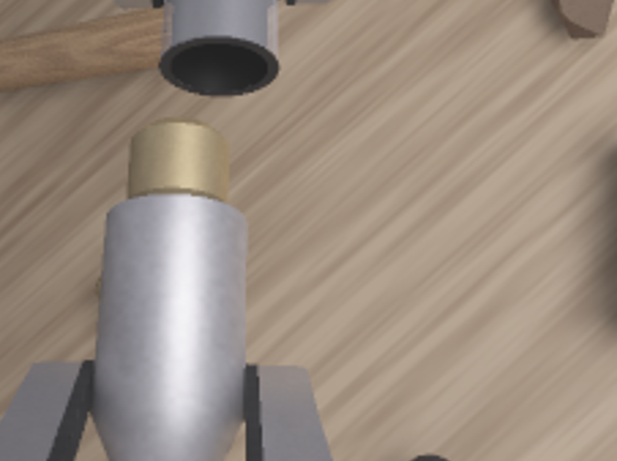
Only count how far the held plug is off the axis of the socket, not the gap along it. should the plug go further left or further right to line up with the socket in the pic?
further right

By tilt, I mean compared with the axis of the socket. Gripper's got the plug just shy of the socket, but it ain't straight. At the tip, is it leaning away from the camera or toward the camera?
Away

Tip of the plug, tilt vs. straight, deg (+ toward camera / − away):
-2.2°

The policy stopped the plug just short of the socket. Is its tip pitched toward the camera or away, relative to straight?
Its tip is pitched away from the camera.
